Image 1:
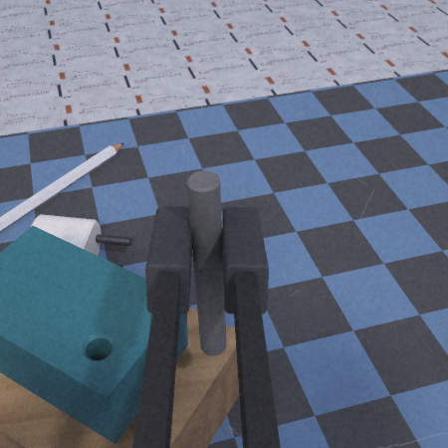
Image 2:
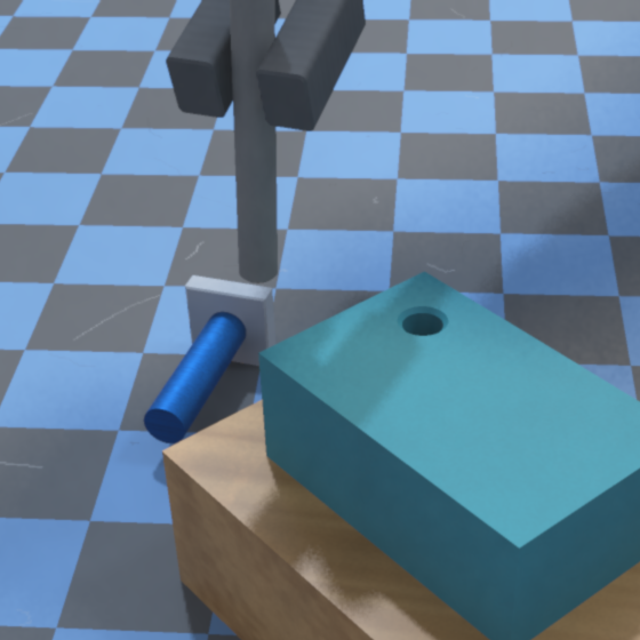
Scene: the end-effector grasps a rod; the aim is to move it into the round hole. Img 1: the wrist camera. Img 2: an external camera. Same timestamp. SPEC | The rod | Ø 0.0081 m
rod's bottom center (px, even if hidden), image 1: (213, 346)
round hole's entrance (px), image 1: (98, 347)
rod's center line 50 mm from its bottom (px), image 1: (206, 227)
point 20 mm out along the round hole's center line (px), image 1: (90, 305)
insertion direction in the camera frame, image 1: [0.01, 0.78, 0.62]
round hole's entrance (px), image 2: (422, 320)
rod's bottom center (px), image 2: (258, 273)
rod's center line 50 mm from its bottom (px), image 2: (253, 46)
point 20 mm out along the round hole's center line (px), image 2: (424, 235)
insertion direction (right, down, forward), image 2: [0.02, 0.77, 0.63]
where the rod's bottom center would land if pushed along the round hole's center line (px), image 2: (259, 285)
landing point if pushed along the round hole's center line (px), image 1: (213, 351)
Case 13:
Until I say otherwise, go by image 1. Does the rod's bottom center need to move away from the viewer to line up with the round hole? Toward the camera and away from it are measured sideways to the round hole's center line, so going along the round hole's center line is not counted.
yes
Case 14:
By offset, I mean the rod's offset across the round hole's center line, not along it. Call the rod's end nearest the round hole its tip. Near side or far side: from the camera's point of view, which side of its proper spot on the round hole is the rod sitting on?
Near side
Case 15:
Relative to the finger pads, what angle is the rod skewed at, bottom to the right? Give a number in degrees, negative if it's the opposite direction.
3
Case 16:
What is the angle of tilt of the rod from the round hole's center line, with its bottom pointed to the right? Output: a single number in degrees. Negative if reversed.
3
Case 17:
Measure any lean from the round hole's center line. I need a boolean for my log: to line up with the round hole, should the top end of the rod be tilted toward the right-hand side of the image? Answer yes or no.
yes
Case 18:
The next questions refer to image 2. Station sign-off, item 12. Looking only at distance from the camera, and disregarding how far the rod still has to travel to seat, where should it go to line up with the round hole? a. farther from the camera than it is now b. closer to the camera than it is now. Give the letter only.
b
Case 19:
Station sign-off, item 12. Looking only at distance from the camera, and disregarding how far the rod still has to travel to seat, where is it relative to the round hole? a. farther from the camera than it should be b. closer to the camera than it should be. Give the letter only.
a
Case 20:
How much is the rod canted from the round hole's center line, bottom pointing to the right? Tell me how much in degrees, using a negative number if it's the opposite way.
-2
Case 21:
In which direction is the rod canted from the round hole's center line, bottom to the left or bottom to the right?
left
